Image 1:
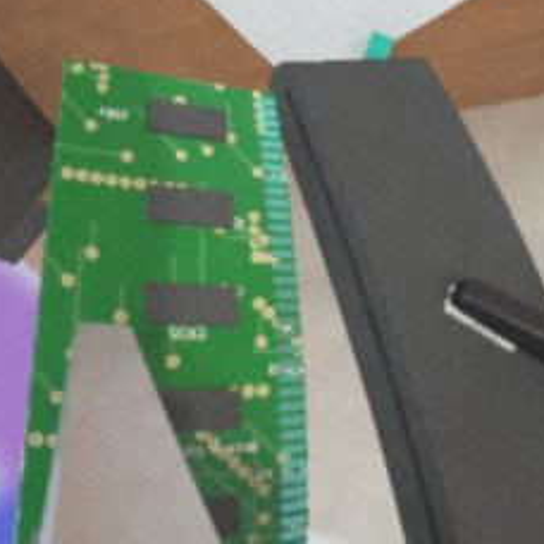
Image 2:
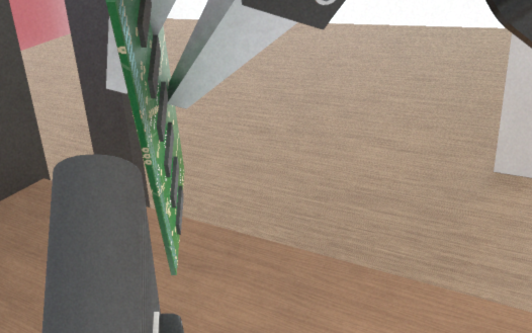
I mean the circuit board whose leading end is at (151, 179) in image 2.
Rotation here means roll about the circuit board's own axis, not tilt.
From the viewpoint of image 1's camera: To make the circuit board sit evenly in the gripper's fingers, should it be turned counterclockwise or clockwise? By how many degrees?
26 deg counterclockwise
